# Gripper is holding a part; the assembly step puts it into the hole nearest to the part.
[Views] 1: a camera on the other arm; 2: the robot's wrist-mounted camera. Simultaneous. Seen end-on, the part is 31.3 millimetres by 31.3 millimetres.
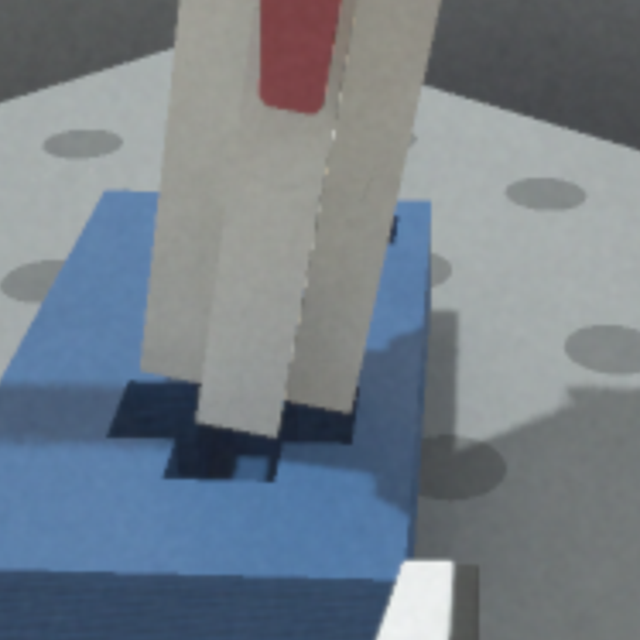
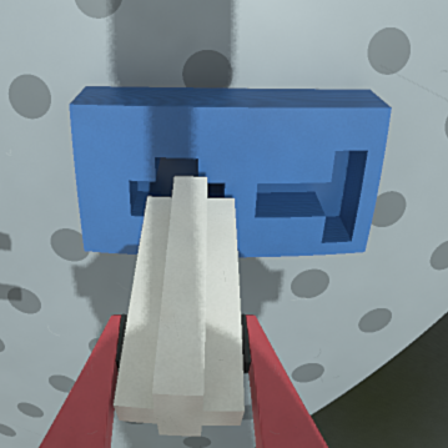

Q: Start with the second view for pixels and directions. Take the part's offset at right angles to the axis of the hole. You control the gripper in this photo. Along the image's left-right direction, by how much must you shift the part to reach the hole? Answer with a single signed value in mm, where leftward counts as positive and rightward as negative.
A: +5.5 mm
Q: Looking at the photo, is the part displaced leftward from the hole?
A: No
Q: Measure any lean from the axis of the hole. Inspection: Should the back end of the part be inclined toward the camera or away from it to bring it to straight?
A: The back end should be inclined 12° toward the camera.
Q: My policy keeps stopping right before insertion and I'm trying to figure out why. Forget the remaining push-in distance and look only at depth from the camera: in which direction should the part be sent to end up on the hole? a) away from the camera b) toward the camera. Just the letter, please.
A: b
